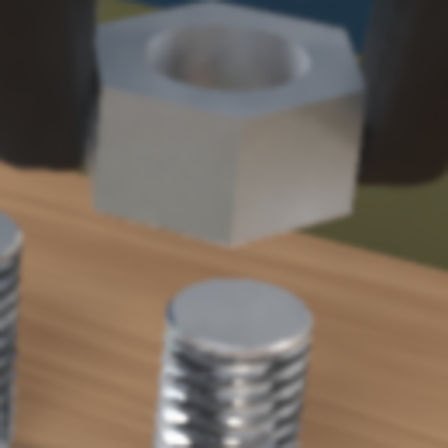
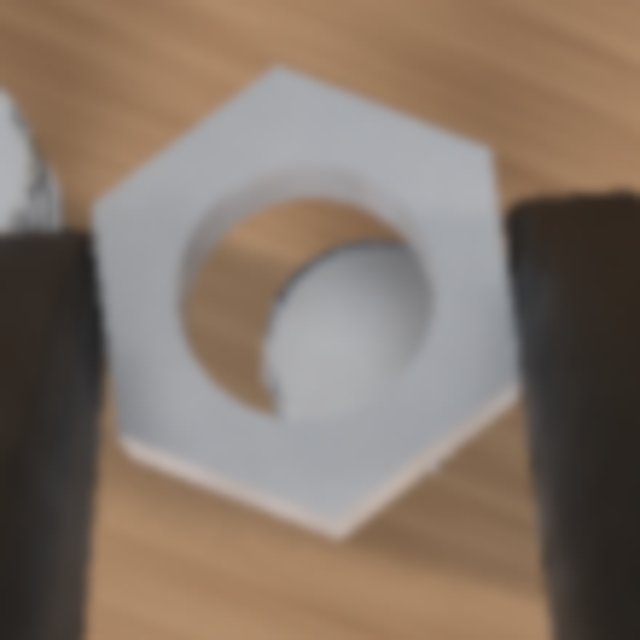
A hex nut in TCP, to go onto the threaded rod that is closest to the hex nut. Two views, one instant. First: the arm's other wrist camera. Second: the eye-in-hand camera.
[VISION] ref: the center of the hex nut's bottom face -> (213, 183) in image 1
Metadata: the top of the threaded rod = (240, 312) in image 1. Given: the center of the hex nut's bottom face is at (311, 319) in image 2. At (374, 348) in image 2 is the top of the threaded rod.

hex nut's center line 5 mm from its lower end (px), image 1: (220, 109)
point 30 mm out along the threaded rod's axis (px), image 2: (368, 259)
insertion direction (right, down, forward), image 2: [-0.09, 0.24, 0.97]
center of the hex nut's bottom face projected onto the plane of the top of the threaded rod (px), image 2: (316, 343)
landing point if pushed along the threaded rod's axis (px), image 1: (201, 307)

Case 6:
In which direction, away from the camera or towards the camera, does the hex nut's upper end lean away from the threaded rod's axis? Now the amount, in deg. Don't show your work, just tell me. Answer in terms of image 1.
1 degree away

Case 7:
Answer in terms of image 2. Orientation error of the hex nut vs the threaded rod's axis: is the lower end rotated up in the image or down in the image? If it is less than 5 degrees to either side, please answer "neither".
neither
